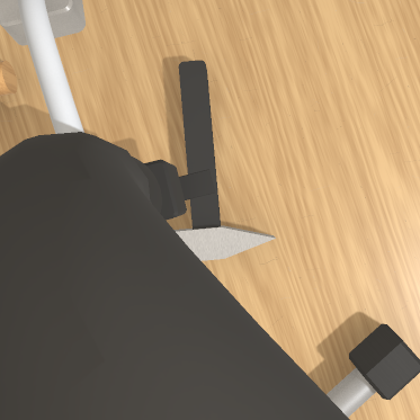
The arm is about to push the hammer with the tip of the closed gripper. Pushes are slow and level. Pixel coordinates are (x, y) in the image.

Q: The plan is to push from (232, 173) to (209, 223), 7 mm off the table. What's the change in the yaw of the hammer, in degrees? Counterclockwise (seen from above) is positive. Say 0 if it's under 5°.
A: 22
